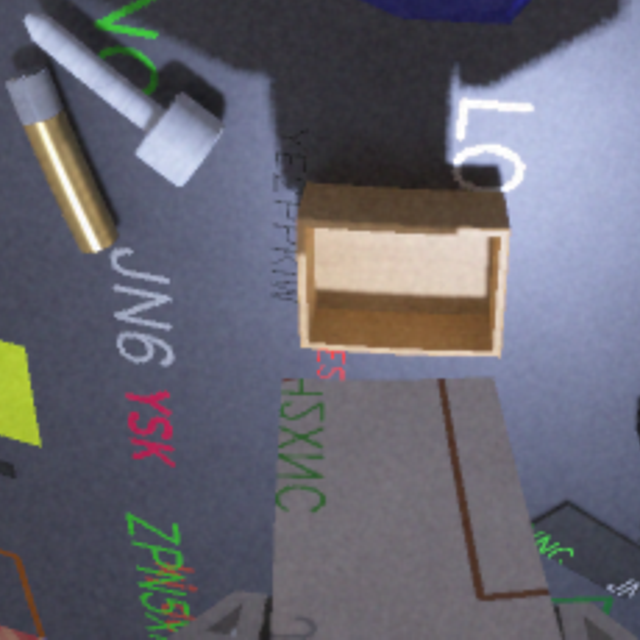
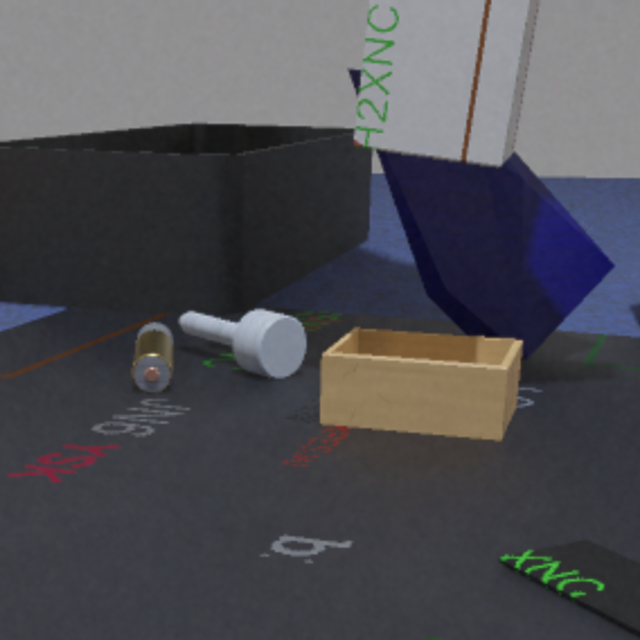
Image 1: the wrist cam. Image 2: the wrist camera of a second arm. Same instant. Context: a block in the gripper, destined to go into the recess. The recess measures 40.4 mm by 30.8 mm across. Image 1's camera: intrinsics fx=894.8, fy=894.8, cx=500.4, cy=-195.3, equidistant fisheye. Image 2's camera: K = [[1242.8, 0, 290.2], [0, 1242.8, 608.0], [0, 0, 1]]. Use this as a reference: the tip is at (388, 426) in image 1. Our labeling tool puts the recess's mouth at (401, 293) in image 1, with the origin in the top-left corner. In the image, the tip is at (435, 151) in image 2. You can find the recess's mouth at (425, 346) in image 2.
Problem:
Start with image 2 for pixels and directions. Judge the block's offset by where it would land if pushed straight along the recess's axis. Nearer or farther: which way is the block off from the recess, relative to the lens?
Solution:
Farther

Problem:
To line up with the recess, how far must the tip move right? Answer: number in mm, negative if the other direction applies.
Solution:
0.7

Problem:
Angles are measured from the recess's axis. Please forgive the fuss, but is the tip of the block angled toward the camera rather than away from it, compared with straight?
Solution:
No

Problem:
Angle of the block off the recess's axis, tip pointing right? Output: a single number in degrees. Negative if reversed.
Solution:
-5

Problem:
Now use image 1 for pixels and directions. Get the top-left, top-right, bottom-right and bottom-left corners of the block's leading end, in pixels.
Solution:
(286, 378), (489, 376), (481, 465), (293, 467)

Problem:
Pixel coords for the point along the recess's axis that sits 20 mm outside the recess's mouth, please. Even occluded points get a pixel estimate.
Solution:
(398, 348)

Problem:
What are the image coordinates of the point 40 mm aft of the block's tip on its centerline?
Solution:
(407, 615)

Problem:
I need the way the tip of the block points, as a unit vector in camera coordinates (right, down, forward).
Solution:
[-0.16, -0.11, 0.98]

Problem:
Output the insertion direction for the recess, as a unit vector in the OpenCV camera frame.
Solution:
[-0.07, -0.04, 1.00]

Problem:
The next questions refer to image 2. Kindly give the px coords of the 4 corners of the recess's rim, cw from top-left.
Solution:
(331, 352), (359, 329), (514, 340), (500, 365)

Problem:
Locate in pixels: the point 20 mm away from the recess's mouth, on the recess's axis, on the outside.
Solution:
(431, 262)

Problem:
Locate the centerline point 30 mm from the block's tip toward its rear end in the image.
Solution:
(455, 9)

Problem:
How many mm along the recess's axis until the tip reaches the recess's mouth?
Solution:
45.1 mm

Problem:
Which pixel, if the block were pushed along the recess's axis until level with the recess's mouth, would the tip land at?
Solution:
(422, 345)

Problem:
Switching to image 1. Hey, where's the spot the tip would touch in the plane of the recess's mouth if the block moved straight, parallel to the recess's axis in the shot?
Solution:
(397, 288)

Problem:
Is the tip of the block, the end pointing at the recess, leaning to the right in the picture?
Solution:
No

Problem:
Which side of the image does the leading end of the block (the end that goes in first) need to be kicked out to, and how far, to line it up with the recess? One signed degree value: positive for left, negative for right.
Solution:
-6°

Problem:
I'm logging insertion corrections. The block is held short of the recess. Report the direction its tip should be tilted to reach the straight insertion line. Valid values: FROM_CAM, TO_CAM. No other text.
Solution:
FROM_CAM

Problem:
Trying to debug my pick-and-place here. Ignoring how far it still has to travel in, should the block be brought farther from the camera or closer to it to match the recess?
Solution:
Farther

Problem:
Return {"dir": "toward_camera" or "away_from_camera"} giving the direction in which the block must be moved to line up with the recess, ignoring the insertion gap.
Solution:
{"dir": "away_from_camera"}
